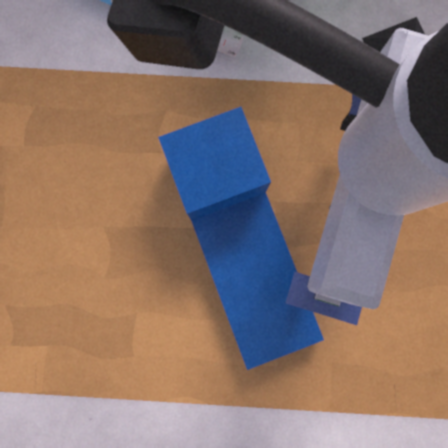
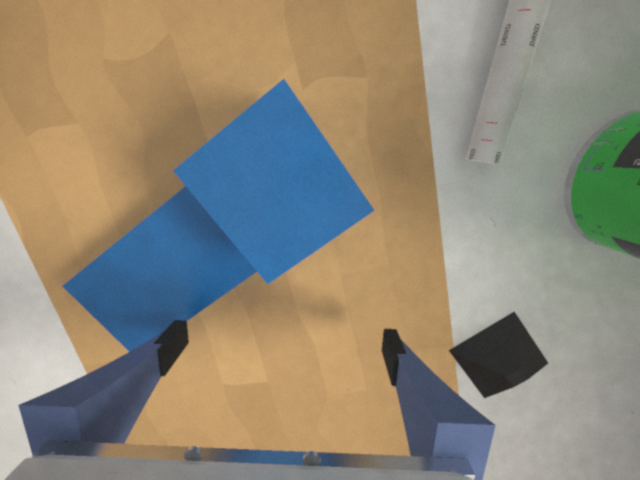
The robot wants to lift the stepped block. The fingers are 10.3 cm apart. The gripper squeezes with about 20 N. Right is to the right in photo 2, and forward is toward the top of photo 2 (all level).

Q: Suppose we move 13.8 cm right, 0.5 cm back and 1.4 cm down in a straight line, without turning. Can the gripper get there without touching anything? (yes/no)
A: yes
